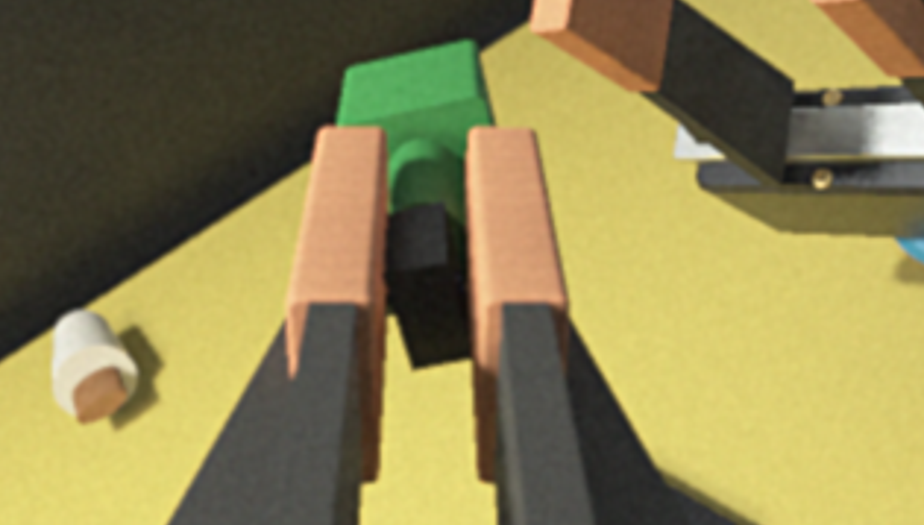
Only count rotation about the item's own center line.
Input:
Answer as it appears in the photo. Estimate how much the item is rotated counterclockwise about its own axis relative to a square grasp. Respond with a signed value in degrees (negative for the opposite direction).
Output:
14
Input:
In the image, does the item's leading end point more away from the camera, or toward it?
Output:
away
